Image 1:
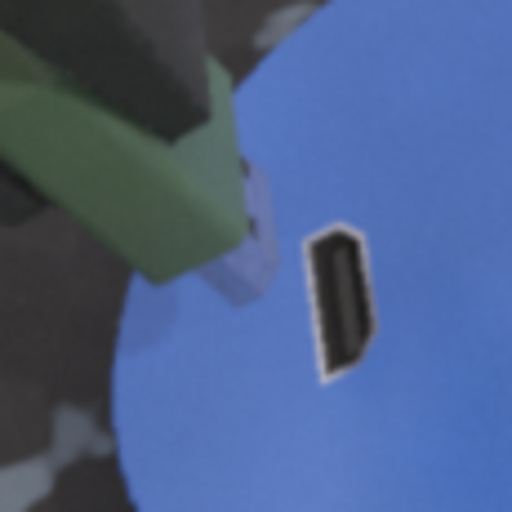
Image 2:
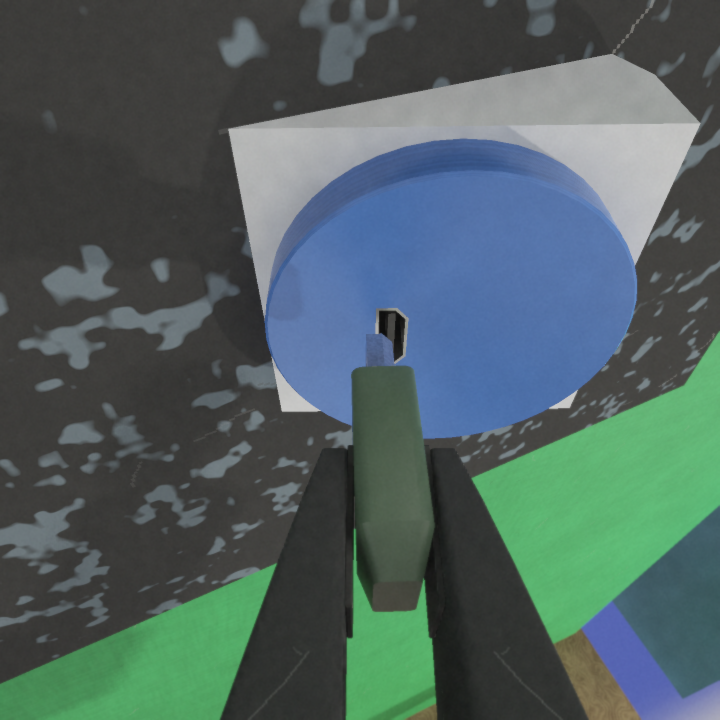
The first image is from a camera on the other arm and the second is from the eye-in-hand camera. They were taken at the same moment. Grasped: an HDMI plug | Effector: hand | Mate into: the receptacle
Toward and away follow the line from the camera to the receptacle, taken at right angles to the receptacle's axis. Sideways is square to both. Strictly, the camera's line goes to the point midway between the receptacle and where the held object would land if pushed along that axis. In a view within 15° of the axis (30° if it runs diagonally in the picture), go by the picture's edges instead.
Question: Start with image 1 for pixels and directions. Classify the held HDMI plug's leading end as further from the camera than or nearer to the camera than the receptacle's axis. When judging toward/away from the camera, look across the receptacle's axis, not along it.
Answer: Further
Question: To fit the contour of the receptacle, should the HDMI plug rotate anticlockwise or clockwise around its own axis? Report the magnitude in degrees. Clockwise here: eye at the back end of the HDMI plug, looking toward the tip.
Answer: Anticlockwise, 0.4°
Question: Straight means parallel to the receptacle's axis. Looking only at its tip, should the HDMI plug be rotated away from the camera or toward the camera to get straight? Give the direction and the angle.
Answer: Toward the camera, 1.5°
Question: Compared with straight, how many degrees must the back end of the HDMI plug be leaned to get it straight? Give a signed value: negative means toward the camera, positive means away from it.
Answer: +1.5°
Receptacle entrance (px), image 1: [341, 296]
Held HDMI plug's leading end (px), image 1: [253, 233]
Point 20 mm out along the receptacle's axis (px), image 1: [204, 176]
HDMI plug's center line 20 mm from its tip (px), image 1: [115, 109]
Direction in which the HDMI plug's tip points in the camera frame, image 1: [0.49, 0.54, 0.68]
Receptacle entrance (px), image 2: [391, 337]
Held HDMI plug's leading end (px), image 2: [378, 360]
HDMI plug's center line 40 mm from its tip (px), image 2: [395, 592]
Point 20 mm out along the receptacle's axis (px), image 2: [396, 423]
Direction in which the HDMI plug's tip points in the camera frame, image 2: [-0.04, -0.75, 0.66]
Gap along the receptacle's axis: 8.4 mm
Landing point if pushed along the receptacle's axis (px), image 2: [376, 326]
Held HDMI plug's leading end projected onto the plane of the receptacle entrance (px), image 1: [310, 282]
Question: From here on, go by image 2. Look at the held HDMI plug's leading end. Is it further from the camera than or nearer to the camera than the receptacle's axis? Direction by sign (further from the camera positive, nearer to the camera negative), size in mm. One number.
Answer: -3.2
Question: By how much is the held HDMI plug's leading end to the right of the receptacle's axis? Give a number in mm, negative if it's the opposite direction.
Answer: -2.6
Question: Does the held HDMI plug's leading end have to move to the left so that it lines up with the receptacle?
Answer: No
